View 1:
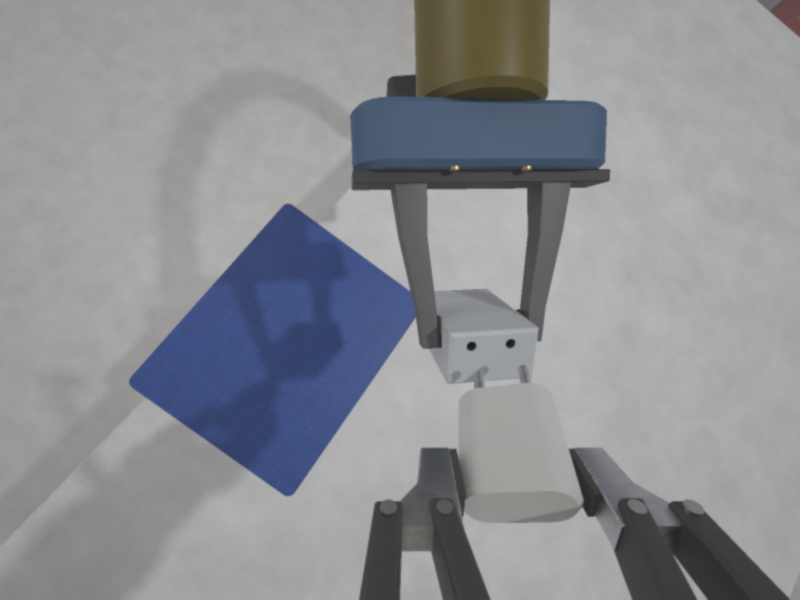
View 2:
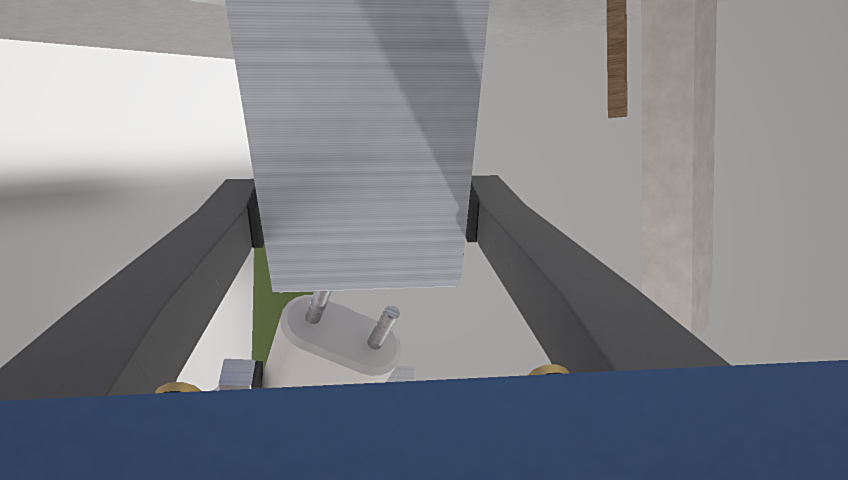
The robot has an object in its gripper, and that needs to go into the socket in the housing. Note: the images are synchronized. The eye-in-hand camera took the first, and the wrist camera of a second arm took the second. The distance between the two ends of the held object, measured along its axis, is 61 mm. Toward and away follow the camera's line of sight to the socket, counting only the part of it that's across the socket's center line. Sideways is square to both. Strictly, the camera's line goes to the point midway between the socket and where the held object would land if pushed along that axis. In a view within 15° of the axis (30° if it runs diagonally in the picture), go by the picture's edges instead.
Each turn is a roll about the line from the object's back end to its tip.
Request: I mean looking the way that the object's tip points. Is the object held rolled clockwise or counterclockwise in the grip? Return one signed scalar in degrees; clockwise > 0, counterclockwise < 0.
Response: -17
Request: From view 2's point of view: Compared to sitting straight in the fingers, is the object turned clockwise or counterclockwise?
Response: Clockwise
